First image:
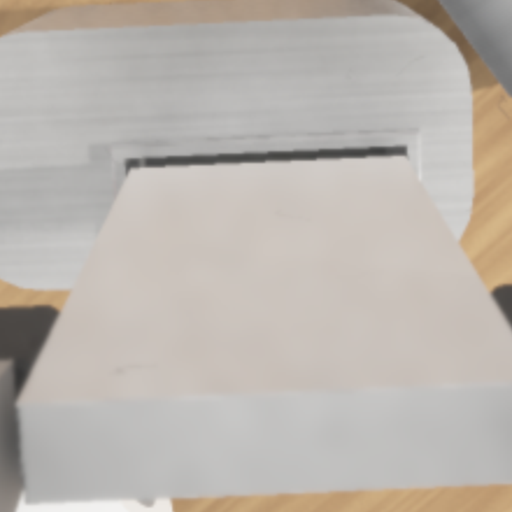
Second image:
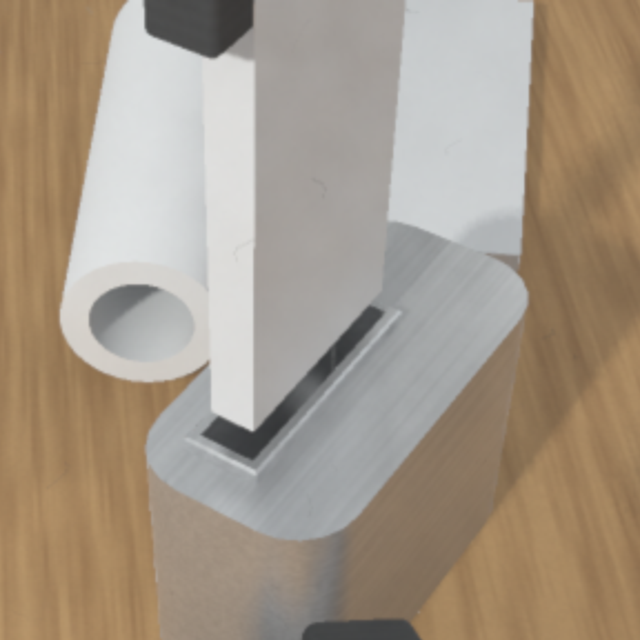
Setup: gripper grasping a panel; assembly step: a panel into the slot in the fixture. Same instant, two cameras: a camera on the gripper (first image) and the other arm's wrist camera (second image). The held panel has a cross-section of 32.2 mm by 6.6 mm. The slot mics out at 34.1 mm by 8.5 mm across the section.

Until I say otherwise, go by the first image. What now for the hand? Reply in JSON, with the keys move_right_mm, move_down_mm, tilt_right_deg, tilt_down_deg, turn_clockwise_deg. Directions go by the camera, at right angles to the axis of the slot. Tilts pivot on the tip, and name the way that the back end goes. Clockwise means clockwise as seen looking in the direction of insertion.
{"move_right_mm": -0.1, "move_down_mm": 0.5, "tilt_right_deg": 0, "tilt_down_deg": 0, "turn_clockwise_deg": 0}

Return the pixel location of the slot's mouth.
[267, 186]

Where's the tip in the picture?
[269, 189]

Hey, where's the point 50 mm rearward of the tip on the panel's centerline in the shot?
[274, 302]

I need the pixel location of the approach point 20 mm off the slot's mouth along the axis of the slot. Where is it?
[268, 222]

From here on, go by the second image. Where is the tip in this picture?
[299, 350]

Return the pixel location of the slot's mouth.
[295, 371]

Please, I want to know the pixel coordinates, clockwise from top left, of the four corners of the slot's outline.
[335, 290], [386, 312], [252, 461], [200, 435]

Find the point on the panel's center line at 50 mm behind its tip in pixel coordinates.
[309, 30]

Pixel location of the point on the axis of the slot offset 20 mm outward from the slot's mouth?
[298, 261]

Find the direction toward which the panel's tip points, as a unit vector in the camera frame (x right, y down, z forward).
[0.06, 0.63, 0.77]

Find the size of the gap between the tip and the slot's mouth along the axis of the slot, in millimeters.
5 mm

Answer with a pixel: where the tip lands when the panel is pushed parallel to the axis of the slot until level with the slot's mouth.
[298, 374]

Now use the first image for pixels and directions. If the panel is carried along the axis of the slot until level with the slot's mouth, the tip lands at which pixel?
[268, 182]
